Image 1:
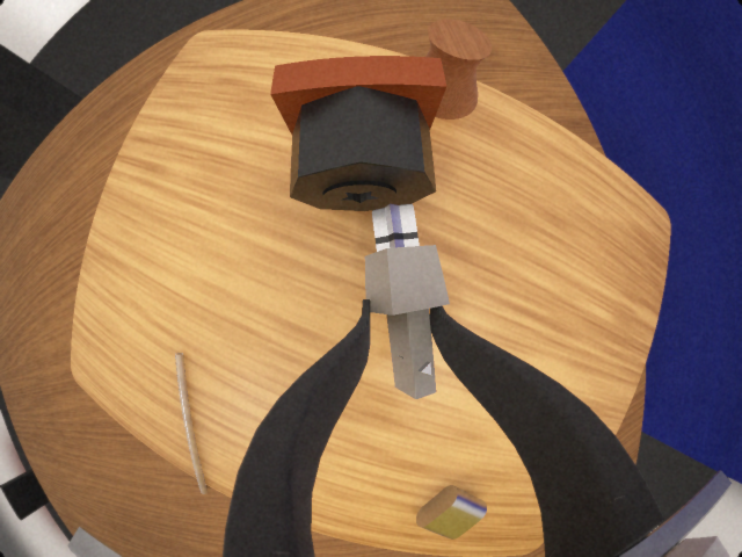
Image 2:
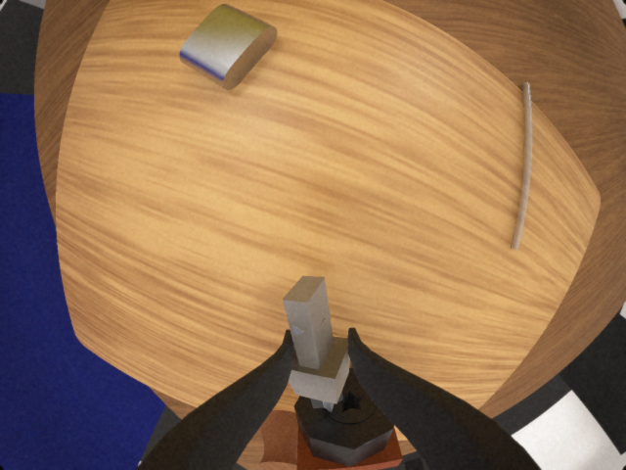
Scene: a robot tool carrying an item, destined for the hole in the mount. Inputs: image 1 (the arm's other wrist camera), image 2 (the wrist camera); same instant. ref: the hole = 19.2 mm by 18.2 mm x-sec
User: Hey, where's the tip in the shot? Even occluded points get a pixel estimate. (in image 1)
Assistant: (393, 208)
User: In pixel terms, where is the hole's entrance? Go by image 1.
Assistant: (359, 197)
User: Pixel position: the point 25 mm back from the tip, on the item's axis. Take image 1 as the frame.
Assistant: (400, 263)
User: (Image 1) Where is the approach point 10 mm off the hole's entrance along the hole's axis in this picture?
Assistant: (360, 218)
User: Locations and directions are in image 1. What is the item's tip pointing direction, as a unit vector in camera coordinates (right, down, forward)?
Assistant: [-0.12, -0.99, 0.01]
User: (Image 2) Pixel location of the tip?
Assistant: (326, 401)
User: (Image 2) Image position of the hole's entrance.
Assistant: (350, 401)
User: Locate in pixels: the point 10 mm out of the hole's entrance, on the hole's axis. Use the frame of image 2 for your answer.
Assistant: (351, 392)
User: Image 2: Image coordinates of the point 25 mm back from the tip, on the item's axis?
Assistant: (322, 377)
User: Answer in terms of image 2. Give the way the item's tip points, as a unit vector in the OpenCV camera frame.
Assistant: [0.14, 0.95, 0.29]
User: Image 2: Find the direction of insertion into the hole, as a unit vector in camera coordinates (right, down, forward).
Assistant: [0.06, 0.95, 0.30]
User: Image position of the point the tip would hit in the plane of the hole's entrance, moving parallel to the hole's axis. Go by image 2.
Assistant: (327, 406)
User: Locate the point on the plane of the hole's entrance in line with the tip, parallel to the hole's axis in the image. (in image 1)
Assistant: (392, 194)
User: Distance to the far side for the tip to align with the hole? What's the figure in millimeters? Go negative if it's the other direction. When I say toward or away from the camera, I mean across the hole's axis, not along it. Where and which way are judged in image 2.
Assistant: 4
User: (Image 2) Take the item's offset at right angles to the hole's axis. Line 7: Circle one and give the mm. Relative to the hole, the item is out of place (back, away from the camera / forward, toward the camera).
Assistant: Forward, toward the camera, 4 mm
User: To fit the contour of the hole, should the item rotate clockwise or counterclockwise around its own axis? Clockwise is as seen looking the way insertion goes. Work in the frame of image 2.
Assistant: Counterclockwise
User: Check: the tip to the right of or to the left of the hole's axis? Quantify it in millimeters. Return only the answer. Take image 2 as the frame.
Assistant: 15 mm left
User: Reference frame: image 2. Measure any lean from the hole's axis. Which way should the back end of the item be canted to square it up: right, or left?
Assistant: It should be canted right.
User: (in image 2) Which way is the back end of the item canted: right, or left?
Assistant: It's canted left.
